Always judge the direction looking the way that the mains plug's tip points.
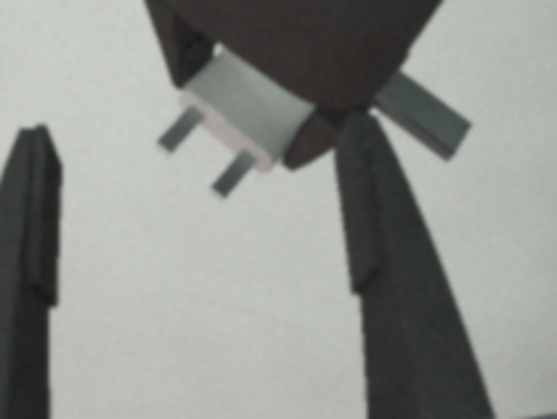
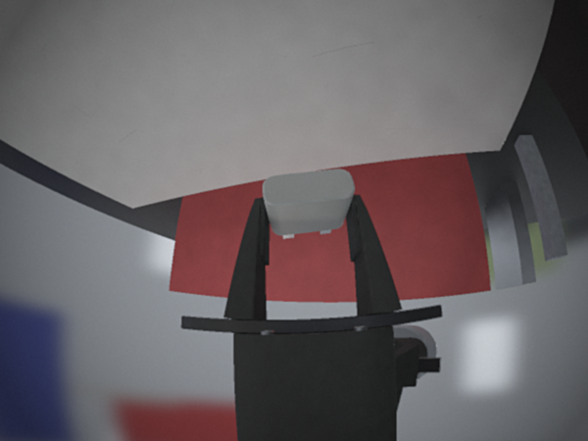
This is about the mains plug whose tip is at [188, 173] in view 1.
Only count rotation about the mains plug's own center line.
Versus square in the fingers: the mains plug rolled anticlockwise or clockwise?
anticlockwise

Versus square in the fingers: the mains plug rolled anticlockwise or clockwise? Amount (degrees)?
anticlockwise, 5.6°
